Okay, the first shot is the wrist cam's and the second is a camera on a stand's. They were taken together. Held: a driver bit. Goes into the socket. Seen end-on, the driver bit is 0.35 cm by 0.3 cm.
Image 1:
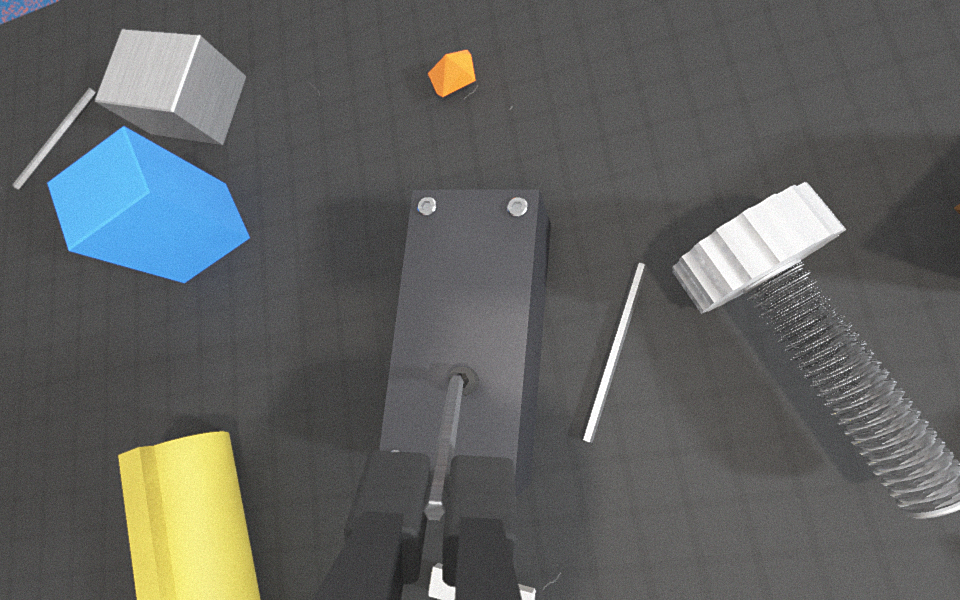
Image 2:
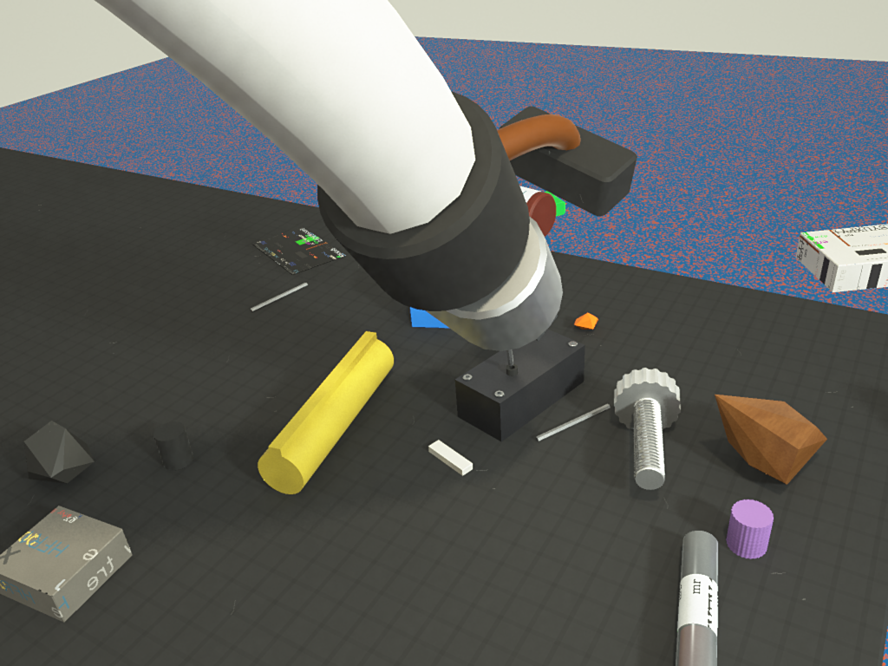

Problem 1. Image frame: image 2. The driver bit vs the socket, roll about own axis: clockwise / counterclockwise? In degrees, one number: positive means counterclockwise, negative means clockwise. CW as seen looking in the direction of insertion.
0
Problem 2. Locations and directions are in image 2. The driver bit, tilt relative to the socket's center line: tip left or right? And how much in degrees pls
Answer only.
3° right
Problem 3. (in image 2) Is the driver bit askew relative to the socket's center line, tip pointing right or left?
right
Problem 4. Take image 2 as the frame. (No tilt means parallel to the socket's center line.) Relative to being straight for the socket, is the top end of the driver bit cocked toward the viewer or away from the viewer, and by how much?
Toward the viewer, 25°
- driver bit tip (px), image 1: [456, 380]
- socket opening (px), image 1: [461, 380]
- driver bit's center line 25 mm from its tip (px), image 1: [449, 422]
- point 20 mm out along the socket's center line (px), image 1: [435, 376]
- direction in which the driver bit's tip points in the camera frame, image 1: [0.01, -0.18, 0.98]
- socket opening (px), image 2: [511, 367]
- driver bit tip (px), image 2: [511, 363]
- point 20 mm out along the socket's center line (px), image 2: [511, 339]
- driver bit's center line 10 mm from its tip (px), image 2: [509, 355]
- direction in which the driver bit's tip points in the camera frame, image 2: [0.13, 0.54, 0.83]
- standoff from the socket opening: 2.5 mm
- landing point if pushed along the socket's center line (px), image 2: [511, 367]
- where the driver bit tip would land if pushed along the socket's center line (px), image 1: [459, 381]
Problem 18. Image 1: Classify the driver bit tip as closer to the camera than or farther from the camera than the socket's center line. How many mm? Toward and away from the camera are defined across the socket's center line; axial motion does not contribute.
0.4 mm farther
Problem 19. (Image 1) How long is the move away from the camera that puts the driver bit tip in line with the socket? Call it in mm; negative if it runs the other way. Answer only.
-0.4
